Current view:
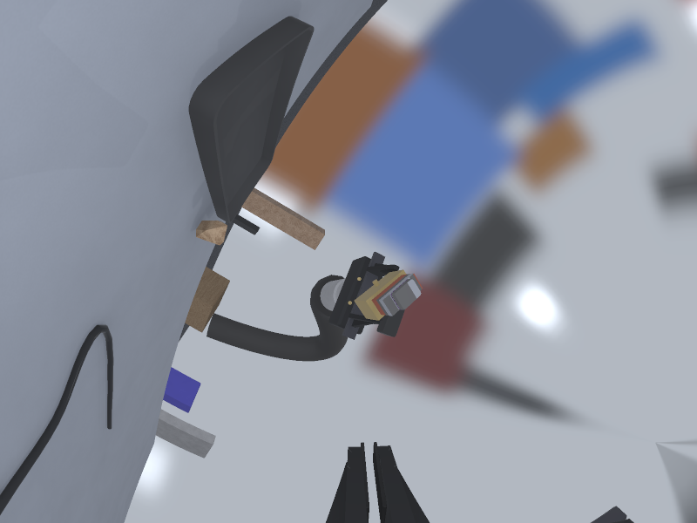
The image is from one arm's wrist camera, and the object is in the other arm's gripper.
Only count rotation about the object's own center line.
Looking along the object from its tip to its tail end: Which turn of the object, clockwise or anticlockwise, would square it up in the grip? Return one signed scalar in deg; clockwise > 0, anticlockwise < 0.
-31
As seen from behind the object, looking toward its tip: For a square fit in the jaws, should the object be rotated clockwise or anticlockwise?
clockwise
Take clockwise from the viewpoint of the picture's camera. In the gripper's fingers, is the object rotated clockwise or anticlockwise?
clockwise
